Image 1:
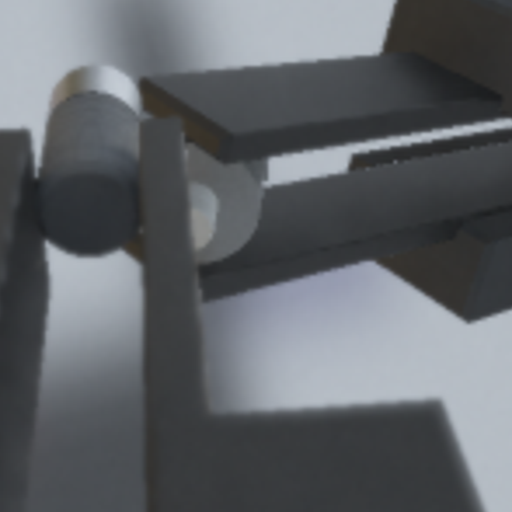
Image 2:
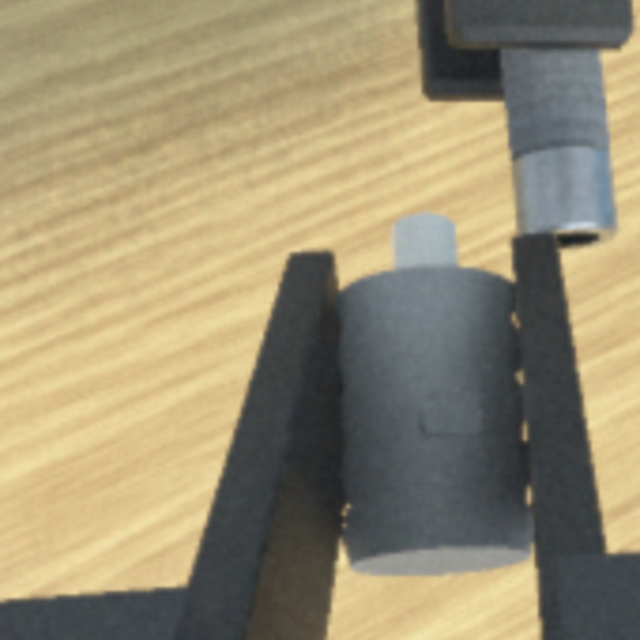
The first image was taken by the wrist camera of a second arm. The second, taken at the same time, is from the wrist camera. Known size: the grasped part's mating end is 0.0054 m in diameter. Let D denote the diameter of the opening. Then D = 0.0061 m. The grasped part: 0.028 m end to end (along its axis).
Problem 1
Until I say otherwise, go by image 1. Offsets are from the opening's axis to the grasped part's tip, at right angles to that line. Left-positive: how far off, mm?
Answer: -9.7 mm
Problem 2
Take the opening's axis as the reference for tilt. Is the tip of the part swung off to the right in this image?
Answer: No.
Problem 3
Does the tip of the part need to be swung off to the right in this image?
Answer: Yes.
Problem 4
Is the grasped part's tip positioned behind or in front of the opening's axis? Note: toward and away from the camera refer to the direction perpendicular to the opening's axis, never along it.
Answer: behind
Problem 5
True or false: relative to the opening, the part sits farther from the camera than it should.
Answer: True
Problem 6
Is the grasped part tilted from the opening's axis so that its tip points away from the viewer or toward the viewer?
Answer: toward
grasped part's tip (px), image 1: (188, 229)
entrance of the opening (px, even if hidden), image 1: (95, 107)
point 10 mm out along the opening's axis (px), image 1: (98, 72)
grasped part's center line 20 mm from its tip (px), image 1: (205, 160)
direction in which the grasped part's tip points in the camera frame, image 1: [-0.11, 0.42, -0.90]
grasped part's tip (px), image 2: (423, 225)
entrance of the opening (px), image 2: (568, 240)
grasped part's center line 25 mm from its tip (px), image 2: (438, 519)
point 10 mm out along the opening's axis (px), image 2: (579, 344)
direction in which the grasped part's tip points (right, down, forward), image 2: [-0.07, -0.94, 0.33]
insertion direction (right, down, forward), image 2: [-0.09, -0.98, 0.19]
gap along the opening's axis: 0.5 mm
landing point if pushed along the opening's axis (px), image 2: (422, 219)
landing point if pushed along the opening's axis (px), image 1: (189, 231)
